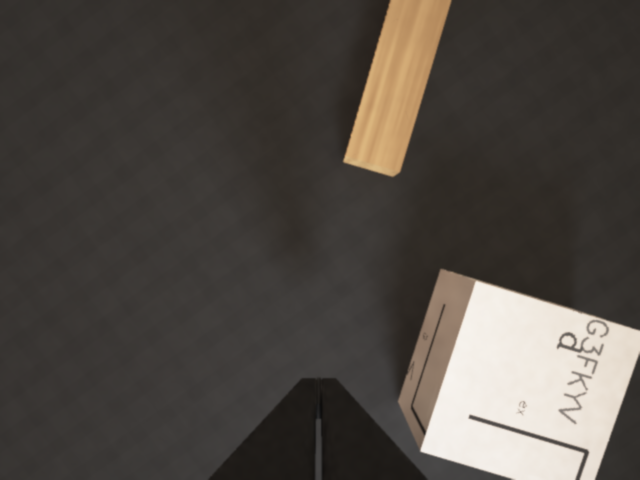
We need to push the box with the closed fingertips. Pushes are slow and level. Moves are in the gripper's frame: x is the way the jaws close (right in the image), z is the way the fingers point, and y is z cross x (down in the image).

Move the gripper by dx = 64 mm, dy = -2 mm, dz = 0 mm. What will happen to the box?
It slides along with almost no turn.

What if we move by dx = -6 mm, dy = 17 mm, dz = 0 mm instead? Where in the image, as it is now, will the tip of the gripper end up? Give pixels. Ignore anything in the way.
(303, 423)
